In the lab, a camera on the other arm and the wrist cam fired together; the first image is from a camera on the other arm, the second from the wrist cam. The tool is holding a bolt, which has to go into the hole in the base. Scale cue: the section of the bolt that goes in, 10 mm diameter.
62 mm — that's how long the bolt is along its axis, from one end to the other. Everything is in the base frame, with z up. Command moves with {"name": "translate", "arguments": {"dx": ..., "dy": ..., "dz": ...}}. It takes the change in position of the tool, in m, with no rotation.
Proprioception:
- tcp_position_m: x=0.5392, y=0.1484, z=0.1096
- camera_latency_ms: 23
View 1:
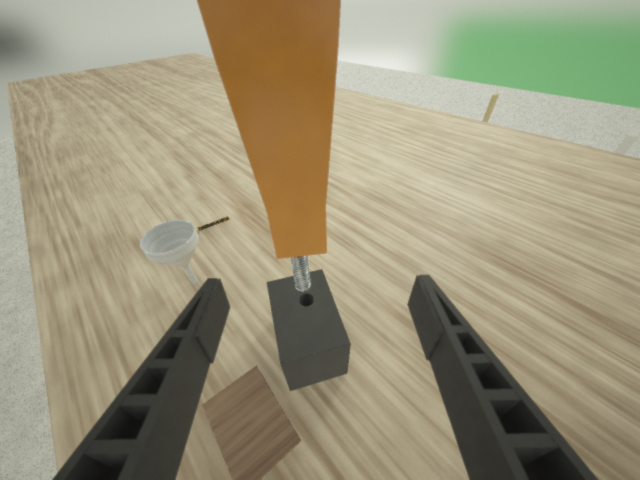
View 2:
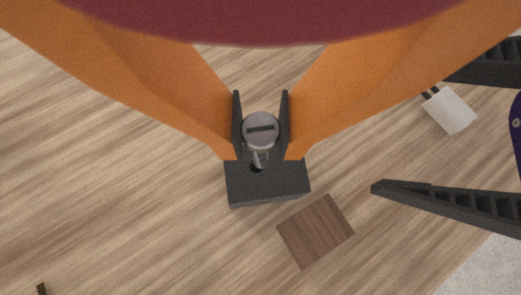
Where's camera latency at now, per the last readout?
23 ms

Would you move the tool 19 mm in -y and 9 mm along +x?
{"name": "translate", "arguments": {"dx": 0.0090, "dy": -0.0190, "dz": 0.0000}}
